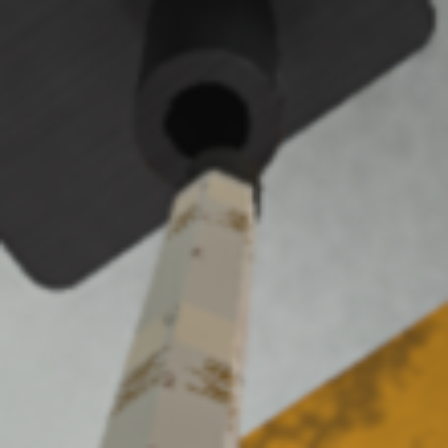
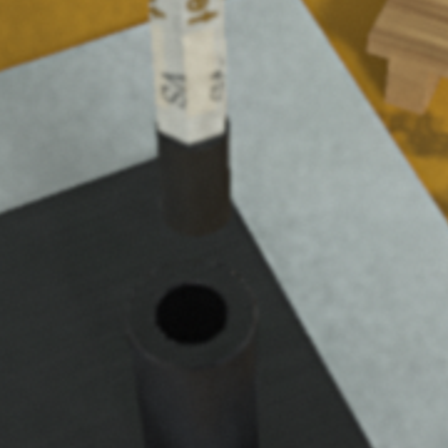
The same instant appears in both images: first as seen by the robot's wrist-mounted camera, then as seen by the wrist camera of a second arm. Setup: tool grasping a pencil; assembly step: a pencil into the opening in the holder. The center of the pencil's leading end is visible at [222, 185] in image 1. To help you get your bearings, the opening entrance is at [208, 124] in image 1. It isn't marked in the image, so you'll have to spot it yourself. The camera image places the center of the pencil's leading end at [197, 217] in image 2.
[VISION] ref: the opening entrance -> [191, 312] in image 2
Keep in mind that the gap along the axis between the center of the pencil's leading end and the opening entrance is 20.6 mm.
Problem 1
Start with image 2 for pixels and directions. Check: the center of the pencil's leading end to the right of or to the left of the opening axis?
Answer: Right
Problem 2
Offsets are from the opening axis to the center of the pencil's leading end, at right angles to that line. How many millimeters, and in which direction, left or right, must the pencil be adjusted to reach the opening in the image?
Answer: 1.5 mm, left
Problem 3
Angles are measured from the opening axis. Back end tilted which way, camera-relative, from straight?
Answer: Away from the camera.
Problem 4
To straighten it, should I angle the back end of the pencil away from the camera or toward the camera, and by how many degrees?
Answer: Toward the camera, 9 degrees
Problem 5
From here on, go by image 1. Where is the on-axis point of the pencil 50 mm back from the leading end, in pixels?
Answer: [201, 294]
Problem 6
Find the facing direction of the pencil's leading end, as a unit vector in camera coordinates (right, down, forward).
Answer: [0.03, -0.12, 0.99]
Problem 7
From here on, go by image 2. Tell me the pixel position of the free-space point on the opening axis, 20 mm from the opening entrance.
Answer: [183, 218]
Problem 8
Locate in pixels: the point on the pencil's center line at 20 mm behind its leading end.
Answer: [190, 80]
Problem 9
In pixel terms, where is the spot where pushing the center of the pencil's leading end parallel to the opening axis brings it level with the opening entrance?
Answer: [203, 315]
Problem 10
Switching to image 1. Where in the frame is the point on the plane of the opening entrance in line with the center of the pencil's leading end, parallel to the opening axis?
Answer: [222, 125]
